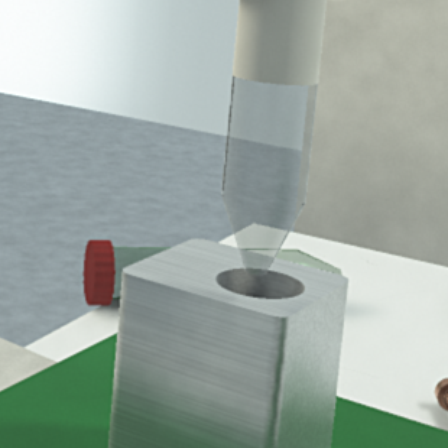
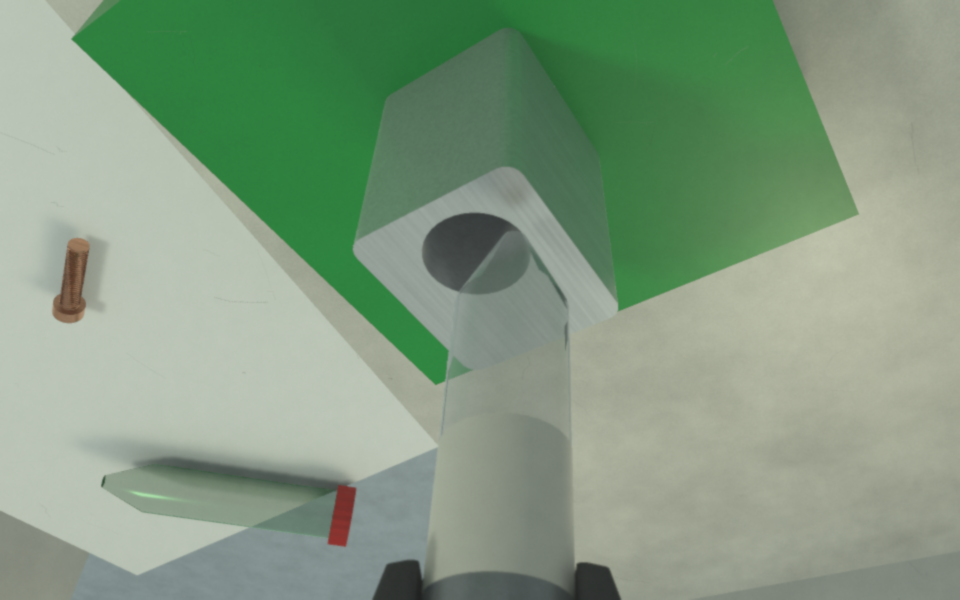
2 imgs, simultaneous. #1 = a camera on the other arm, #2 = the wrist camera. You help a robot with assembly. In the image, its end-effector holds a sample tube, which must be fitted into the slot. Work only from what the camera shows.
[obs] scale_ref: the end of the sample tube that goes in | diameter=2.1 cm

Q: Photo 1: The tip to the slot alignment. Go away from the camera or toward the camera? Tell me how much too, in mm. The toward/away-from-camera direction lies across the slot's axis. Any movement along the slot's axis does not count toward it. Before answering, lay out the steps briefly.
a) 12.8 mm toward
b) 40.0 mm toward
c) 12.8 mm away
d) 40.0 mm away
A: Photo 1: tip at (255, 272), slot at (260, 283)
Photo 2: tip at (514, 240), slot at (476, 255)
Let g be the gap along the axis, d the offset away from photo 1's camera, and s the offset to the right in photo 1
s ≈ -1.4 mm
In photo 1 it looks 2.6 mm out along the axis: 0.95 g + 0.32 d = 2.6
In photo 2 it looks 7.4 mm across the axis (right is positive): -0.48 d - 0.88 s = 7.4
Solving: g = 7.1 mm, d = -12.8 mm
=> c
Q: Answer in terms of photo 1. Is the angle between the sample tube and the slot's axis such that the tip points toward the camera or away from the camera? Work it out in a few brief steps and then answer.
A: If it were straight, the sample tube would be seen about 72° from end-on
It's seen about 75° from end-on
Its tail end leans 75 - 72 = 3° away from the camera, so its tip points toward the camera
=> toward
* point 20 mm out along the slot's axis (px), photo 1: (267, 208)
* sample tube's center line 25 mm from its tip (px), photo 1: (265, 173)
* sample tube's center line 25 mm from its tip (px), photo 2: (510, 336)
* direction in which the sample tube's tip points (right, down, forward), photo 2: [0.05, -0.73, 0.68]
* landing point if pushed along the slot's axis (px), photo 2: (514, 218)
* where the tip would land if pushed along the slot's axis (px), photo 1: (253, 299)
